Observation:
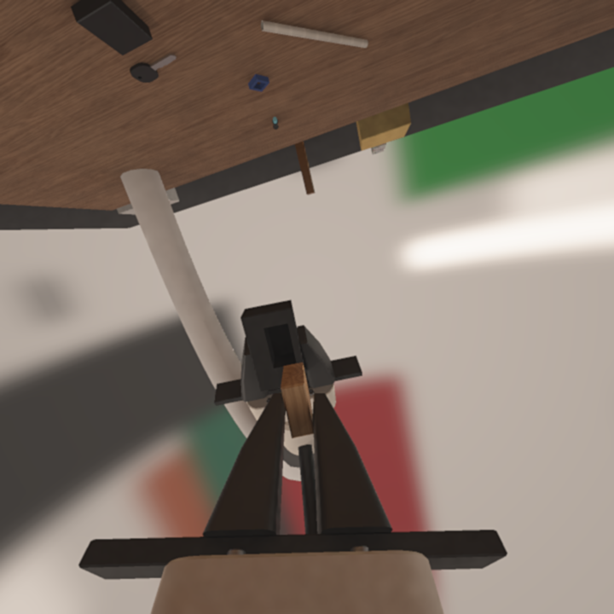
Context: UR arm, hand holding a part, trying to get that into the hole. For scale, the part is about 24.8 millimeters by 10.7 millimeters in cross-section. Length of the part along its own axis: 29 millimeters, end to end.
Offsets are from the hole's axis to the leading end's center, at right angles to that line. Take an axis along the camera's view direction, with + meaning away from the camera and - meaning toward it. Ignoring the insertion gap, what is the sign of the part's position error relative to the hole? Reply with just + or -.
+
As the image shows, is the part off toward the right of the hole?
Yes
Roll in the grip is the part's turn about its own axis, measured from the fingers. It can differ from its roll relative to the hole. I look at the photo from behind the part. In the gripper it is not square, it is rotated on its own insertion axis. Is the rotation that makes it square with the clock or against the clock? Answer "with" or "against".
with
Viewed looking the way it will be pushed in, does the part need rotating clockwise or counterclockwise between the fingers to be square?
clockwise
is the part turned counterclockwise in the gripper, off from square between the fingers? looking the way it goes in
yes
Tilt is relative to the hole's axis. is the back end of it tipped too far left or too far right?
left
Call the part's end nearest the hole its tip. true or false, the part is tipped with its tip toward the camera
false
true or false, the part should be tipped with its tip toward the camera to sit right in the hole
true
